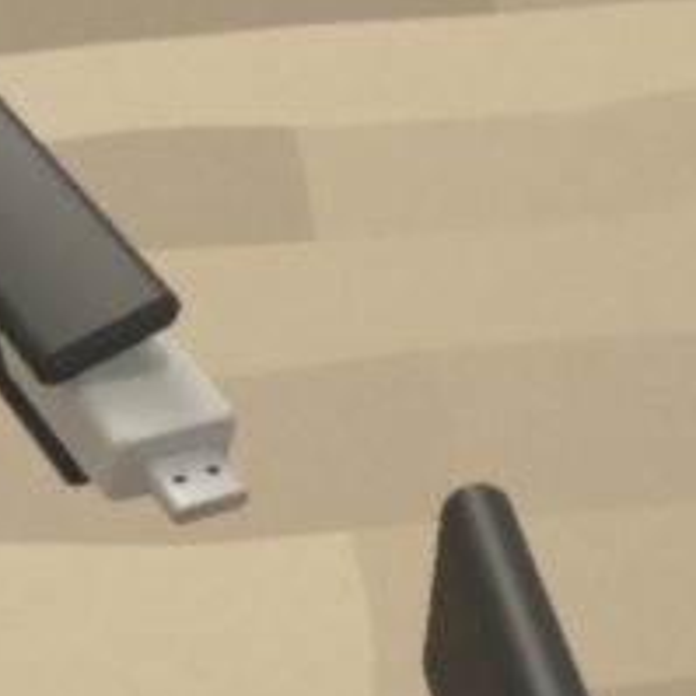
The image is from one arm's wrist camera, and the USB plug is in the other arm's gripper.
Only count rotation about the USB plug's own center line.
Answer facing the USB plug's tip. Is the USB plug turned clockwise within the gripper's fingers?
Yes
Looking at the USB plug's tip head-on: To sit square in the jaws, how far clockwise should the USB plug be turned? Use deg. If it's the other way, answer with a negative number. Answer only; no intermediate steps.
-20
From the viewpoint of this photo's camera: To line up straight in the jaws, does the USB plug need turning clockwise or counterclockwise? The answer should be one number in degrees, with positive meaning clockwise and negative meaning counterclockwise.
-20
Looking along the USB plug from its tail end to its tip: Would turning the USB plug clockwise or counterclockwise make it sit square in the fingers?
Clockwise
